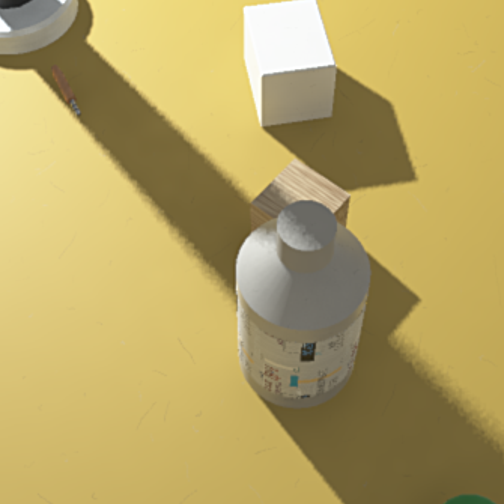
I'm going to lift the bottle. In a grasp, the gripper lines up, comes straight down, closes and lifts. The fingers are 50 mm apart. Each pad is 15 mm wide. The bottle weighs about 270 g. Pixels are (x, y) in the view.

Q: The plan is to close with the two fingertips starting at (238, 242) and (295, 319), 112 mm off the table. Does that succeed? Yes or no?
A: No
